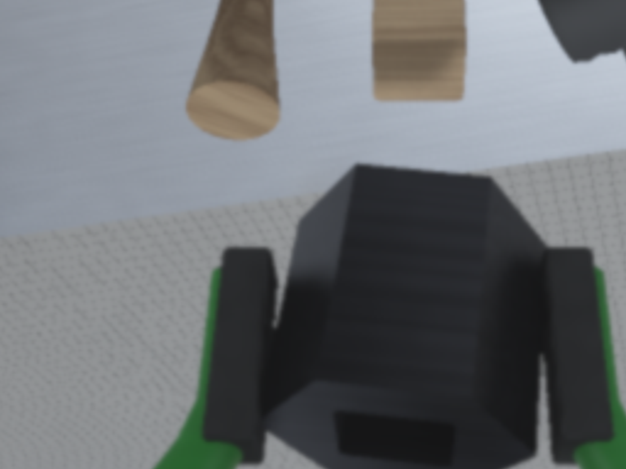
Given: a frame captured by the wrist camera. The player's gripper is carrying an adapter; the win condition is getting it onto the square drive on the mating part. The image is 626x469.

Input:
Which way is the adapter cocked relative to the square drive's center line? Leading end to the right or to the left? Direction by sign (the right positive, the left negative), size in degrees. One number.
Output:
+7

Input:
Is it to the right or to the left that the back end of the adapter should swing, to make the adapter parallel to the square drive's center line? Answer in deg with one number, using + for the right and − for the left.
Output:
+7

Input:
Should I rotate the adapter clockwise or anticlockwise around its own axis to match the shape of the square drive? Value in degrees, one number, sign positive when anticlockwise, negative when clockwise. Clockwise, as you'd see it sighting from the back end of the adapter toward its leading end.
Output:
0

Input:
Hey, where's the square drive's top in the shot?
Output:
x=418, y=71

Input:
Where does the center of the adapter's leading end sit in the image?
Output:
x=422, y=231

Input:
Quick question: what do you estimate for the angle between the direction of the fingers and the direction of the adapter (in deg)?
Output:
7

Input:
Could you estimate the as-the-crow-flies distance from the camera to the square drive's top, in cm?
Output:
14.4 cm

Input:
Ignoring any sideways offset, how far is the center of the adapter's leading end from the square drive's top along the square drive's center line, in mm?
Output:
24 mm

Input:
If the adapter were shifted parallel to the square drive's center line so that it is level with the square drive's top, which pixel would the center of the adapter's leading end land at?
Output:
x=420, y=83

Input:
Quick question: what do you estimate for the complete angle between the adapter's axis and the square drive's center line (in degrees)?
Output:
7
